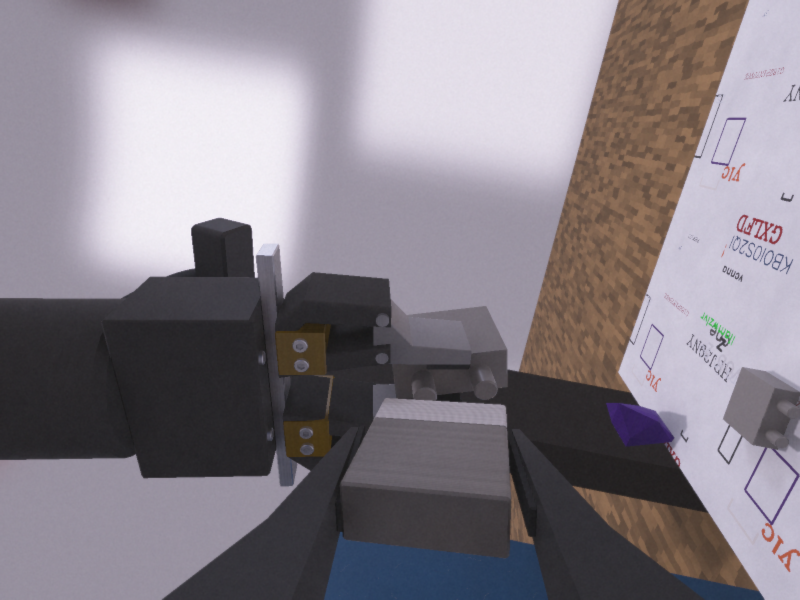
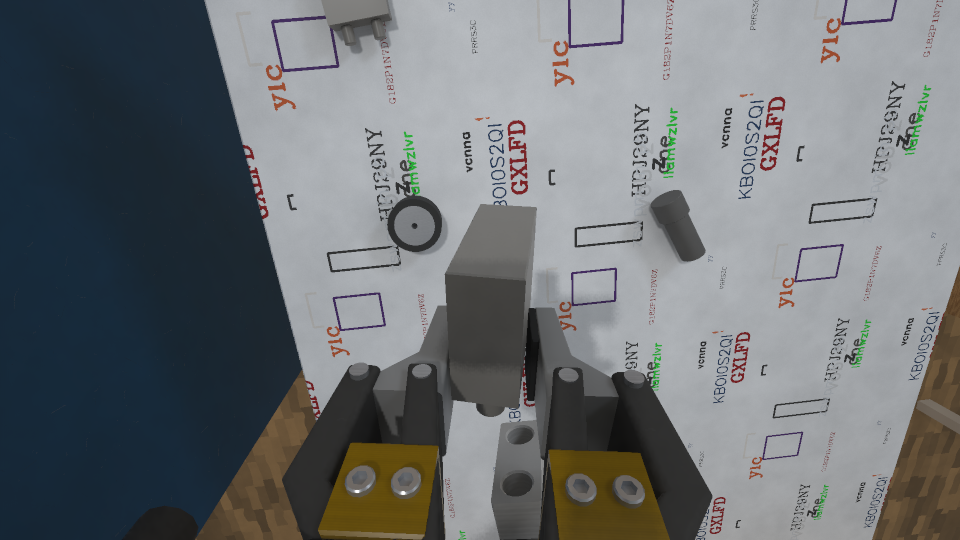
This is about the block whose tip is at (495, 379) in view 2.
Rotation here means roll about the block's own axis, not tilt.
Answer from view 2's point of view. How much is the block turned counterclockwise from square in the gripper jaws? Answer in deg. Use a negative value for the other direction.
-7
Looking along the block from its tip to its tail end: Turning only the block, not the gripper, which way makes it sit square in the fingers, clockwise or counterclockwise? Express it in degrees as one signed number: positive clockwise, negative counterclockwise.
+7
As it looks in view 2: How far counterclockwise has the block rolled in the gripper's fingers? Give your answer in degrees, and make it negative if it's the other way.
-7
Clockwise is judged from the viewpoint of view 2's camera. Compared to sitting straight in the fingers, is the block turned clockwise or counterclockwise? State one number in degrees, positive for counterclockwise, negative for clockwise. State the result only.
-7
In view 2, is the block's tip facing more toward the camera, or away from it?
away
